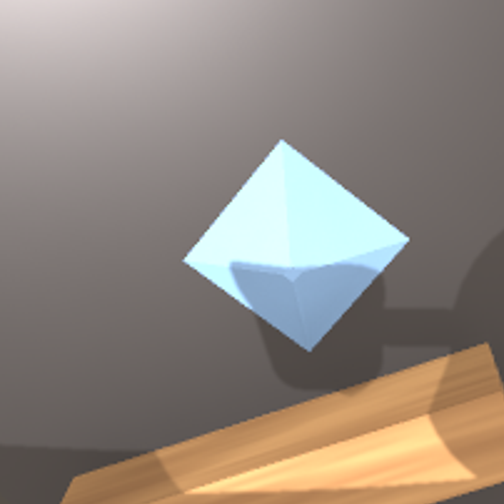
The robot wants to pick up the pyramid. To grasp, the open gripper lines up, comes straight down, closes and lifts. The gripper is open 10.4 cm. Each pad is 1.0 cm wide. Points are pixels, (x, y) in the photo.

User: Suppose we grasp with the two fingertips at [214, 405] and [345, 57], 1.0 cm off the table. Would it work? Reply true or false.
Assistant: false
